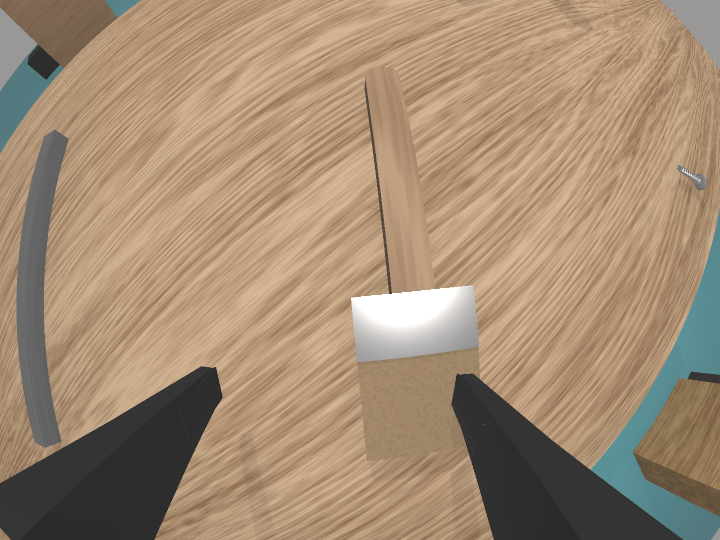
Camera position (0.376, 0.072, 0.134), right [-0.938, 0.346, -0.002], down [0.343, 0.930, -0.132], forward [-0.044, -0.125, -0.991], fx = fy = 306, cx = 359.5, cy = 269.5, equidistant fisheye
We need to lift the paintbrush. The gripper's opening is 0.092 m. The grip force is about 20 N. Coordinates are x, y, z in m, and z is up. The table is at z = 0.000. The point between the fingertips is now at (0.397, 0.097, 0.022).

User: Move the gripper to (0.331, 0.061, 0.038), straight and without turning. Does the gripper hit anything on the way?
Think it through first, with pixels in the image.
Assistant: Path of the gripper's tip: (333, 391) to (474, 233)
Height above the table: 0.022 m to 0.038 m
Nothing is in the way.
Answer: No
